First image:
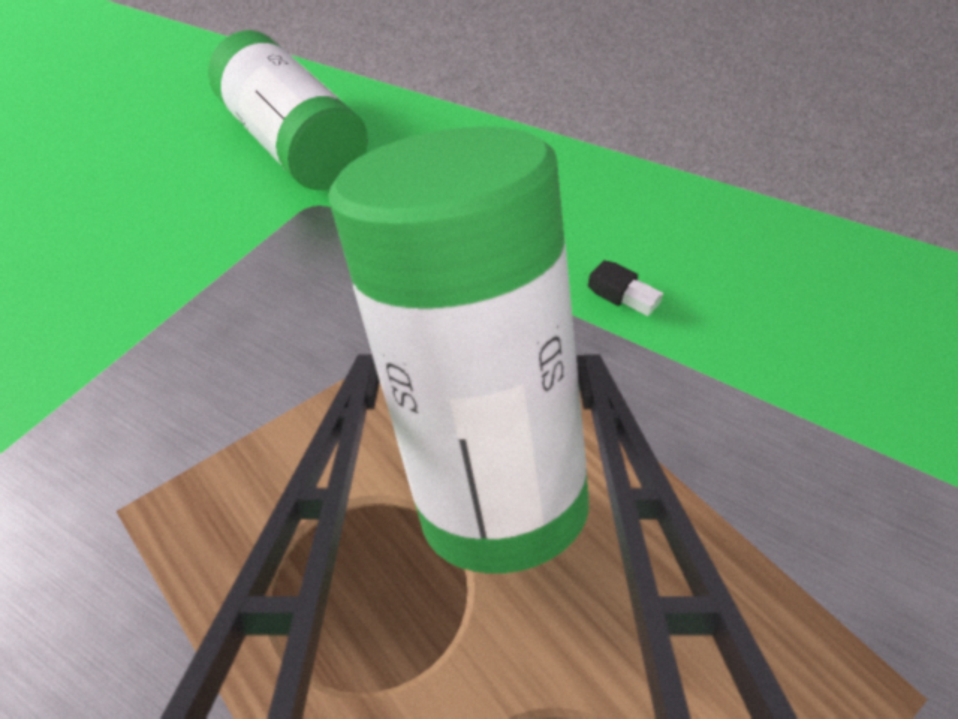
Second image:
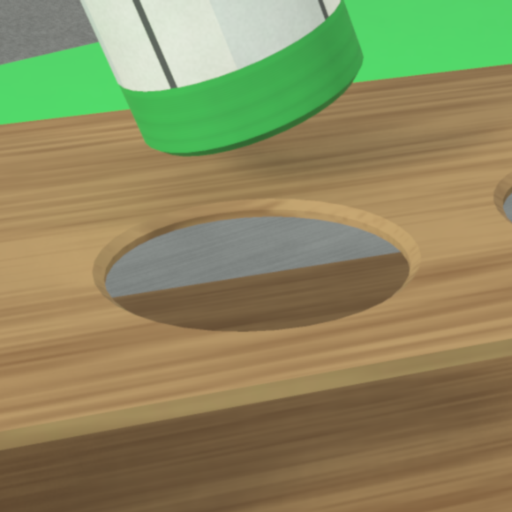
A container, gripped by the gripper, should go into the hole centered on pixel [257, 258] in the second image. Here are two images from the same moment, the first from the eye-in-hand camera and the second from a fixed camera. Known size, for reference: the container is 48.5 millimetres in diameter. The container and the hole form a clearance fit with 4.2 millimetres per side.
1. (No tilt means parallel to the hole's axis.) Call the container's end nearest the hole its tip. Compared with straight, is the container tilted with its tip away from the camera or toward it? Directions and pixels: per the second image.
It's tilted with its tip away from the camera.
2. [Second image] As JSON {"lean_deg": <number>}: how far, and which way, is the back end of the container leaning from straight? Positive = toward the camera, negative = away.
{"lean_deg": 2}
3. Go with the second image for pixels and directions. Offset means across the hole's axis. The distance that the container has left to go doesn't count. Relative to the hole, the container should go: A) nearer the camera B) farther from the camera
A
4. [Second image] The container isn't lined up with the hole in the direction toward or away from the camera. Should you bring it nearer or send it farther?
Nearer
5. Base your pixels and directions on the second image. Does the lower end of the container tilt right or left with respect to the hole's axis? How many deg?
Right, 18°
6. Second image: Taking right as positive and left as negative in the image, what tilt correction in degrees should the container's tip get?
-18°
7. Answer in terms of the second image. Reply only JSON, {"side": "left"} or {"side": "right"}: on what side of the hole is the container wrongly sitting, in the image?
{"side": "right"}
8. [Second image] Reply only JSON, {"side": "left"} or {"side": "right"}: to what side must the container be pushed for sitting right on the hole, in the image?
{"side": "left"}
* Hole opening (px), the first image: (370, 588)
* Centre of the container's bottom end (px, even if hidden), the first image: (505, 510)
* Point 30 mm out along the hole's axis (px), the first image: (359, 541)
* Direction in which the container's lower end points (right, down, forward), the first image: [0.15, 0.81, 0.56]
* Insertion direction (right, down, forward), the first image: [-0.02, 0.64, 0.77]
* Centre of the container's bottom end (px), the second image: (255, 102)
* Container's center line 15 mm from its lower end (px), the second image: (229, 36)
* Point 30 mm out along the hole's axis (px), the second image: (249, 102)
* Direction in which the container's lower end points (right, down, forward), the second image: [0.32, 0.81, 0.49]
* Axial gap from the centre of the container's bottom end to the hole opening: 16.7 mm
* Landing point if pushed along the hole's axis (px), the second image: (260, 178)
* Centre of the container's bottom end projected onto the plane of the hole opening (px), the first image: (502, 536)
